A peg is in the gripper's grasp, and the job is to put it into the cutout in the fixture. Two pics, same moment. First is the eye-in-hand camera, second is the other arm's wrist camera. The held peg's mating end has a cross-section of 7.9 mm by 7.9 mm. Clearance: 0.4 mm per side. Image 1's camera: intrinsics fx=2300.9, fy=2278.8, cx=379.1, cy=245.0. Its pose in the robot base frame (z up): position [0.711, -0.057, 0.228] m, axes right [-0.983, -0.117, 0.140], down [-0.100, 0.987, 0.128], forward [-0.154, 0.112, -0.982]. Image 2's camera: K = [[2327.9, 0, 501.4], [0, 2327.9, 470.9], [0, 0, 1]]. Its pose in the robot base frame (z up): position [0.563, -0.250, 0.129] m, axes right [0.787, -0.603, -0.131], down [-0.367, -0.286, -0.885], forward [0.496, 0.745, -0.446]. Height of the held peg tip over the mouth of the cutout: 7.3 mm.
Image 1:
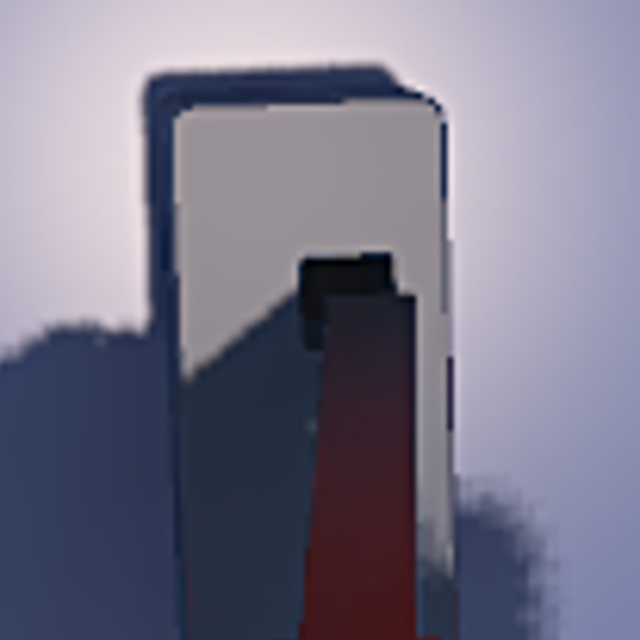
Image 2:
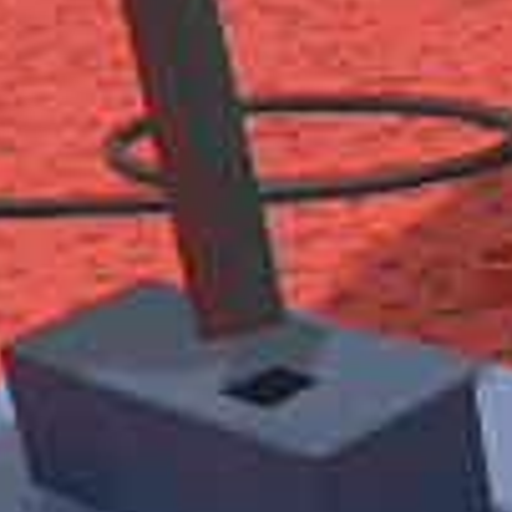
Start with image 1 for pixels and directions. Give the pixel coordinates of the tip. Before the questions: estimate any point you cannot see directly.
[372, 332]

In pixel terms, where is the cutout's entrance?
[348, 302]

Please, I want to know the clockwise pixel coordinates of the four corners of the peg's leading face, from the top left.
[326, 292], [416, 291], [417, 371], [329, 372]

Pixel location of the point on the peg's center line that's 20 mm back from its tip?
[368, 435]

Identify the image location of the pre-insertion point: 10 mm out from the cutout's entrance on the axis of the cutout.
[362, 319]

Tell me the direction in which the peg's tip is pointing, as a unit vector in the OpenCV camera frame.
[0.01, -0.39, 0.92]

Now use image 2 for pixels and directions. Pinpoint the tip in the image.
[243, 331]

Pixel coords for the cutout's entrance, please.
[271, 386]

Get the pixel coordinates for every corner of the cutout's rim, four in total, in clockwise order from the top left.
[220, 393], [275, 365], [322, 380], [267, 408]

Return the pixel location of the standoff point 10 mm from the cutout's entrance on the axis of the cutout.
[256, 308]

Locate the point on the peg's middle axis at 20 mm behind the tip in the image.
[204, 161]

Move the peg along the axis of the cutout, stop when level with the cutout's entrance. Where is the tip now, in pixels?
[254, 387]

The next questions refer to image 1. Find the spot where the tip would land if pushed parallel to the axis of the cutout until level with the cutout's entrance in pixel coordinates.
[361, 319]

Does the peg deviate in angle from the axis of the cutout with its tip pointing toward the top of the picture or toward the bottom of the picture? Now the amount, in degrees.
up, 15°

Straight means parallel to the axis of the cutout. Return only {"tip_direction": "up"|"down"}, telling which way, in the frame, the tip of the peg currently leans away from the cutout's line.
{"tip_direction": "up"}

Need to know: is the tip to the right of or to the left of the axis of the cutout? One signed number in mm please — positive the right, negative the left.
1

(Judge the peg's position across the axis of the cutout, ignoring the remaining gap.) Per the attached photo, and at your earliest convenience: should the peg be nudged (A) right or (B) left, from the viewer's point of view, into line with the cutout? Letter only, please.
B

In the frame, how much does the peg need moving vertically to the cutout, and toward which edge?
2 mm, toward the top edge

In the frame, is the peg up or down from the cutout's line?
It's down from the line in the frame.

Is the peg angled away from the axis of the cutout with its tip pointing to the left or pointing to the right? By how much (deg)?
right, 9°

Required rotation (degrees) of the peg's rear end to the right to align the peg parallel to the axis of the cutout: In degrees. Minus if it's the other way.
9

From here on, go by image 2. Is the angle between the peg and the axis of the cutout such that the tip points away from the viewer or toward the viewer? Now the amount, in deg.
toward, 18°

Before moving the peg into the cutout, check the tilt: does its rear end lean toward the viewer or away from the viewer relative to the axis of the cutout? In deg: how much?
away, 18°

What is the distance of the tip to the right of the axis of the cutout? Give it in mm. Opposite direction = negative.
-2
